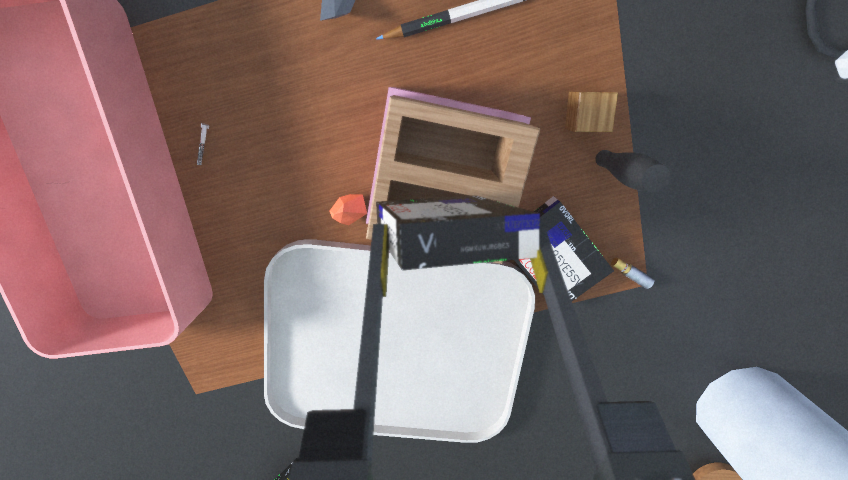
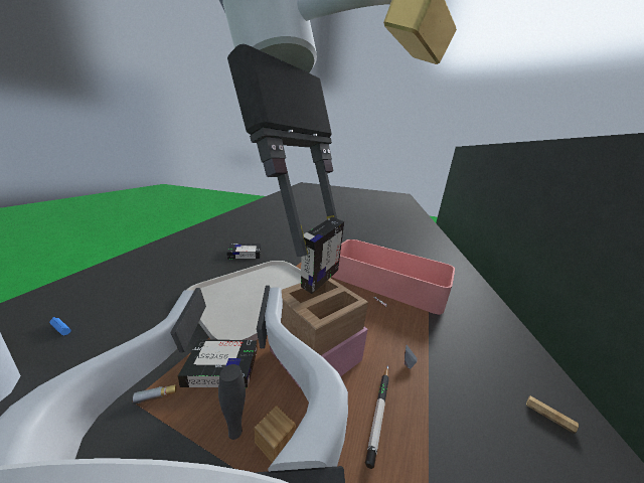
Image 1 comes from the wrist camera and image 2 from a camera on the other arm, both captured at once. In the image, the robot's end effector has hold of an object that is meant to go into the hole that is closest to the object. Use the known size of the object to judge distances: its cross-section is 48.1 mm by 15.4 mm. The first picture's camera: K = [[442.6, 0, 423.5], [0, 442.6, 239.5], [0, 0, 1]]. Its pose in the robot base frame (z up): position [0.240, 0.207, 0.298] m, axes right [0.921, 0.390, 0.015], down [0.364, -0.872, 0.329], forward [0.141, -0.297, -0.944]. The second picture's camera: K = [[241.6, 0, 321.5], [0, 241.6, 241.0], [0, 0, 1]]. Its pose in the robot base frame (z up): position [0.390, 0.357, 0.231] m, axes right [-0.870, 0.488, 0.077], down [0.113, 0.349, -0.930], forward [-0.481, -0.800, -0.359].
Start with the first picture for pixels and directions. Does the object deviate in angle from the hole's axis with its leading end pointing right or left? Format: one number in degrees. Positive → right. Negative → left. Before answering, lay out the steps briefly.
Leading end at (427,214)
50 mm back along its center line: (458,232)
If it were straight, that would be at (430,251)
The difference has a component of 30.0 px right
At about 2.73 px/mm, that's 30.0 / 2.73 = 11.0 mm
Its tail end leans asin(11.0 / 50) = 13° that way, so its leading end points left
So: -13

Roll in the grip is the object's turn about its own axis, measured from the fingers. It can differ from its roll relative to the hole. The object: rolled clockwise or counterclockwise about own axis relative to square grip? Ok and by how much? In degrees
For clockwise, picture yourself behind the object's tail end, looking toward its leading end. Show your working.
Across its leading end, its midline runs from (426,198) to (428,230)
Square in the fingers, that would run from (427,198) to (427,230)
So it's rolled about 1° counterclockwise
So: 1 degree counterclockwise

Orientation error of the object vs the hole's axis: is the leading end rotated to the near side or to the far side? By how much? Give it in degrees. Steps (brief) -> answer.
Leading end at (427,214)
50 mm back along its center line: (458,232)
If it were straight, that would be at (430,251)
The difference has a component of 13.6 px to the near side
At about 2.57 px/mm, that's 13.6 / 2.57 = 5.3 mm
Its tail end leans asin(5.3 / 50) = 6° that way, so its leading end points to the far side
So: 6 degrees to the far side

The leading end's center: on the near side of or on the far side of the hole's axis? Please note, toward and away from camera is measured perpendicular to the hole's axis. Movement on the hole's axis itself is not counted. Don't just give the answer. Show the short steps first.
The first picture: leading end at (427,214), hole at (439,211)
The second picture: leading end at (320,278), hole at (314,290)
Let g be the gap along the axis, d the offset away from the first picture's camera, and s the offset to the right in the first picture
s ≈ -6.2 mm
In the first picture it looks 0.5 mm out along the axis: 0.27 g + 0.96 d + 0.05 s = 0.5
In the second picture it looks 13.0 mm out along the axis: 0.84 g + 0.26 d - 0.47 s = 13.0
Solving: g = 12.9 mm, d = -2.8 mm
So: Near side

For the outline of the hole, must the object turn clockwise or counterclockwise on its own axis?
Clockwise

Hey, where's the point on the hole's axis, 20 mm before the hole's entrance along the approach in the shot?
(442,222)

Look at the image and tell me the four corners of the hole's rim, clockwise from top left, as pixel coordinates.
(390,179), (497,200), (486,240), (383,221)

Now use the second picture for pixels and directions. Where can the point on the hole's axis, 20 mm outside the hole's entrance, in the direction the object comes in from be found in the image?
(315,274)

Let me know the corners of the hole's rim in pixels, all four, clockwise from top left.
(288,293), (326,279), (338,287), (300,303)

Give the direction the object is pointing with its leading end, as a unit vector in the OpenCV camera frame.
[-0.06, 0.82, 0.58]

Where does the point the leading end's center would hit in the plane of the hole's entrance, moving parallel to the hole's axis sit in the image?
(319,288)

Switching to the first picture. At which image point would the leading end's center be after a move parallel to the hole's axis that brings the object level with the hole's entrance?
(426,207)

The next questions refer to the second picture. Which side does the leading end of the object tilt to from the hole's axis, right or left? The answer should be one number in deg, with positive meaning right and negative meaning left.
1
